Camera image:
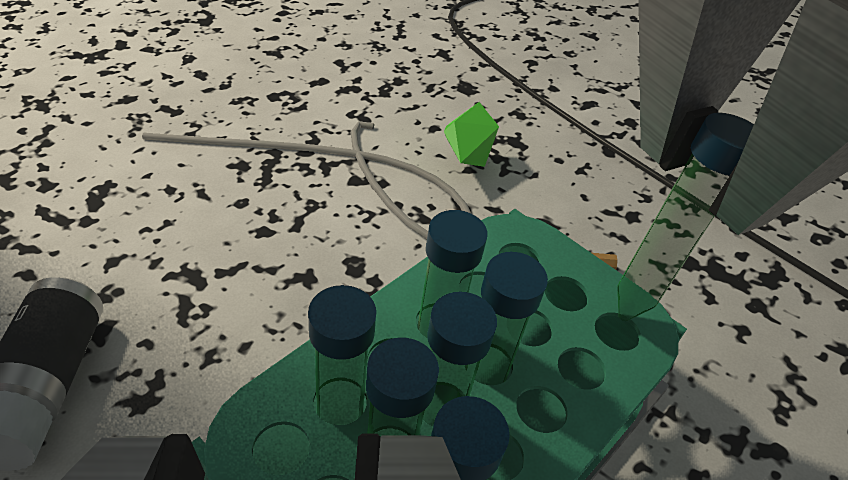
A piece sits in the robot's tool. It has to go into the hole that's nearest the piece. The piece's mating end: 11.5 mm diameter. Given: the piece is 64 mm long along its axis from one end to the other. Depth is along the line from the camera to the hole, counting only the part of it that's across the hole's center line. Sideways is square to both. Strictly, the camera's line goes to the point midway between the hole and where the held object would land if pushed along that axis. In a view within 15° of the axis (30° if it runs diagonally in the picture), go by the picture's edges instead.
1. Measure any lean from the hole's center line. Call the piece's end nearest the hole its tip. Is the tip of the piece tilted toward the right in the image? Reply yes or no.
no
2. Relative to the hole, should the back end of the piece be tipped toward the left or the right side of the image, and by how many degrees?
Toward the left side, 1.9 degrees
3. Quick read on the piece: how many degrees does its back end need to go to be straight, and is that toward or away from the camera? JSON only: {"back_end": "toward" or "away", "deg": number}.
{"back_end": "toward", "deg": 4.1}
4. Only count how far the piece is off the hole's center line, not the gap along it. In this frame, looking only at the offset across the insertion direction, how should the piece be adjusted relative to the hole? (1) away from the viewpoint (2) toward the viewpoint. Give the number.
2
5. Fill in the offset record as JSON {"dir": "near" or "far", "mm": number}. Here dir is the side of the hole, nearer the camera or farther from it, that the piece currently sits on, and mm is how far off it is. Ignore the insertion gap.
{"dir": "far", "mm": 5.4}
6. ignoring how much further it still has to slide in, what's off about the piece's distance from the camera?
it's too far
